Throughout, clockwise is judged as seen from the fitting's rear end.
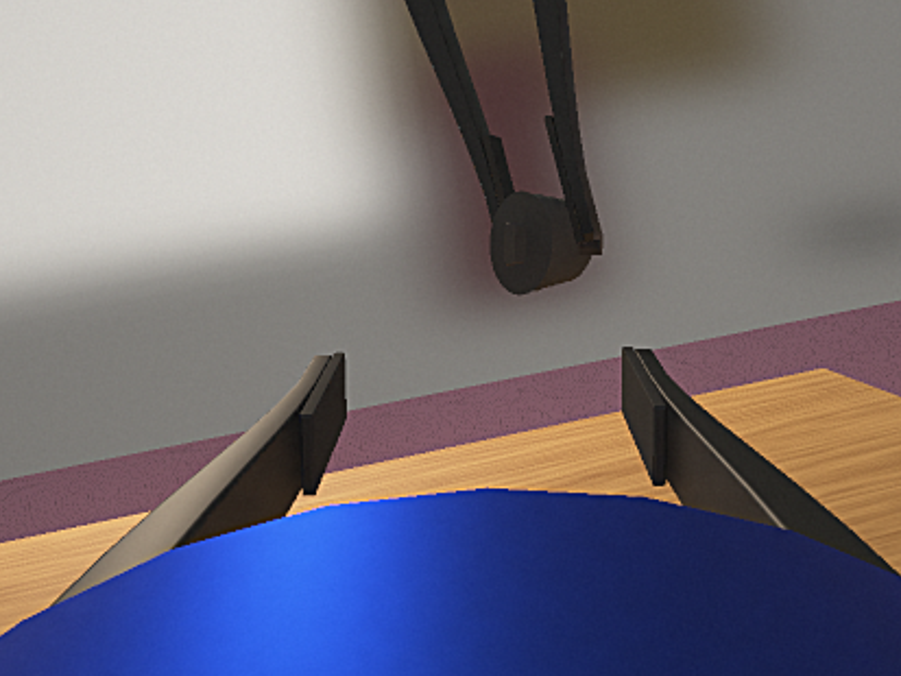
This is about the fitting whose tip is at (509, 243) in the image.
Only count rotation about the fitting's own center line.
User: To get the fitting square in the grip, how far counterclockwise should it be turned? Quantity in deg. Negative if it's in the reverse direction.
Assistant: -17
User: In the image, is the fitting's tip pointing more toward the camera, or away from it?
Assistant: toward
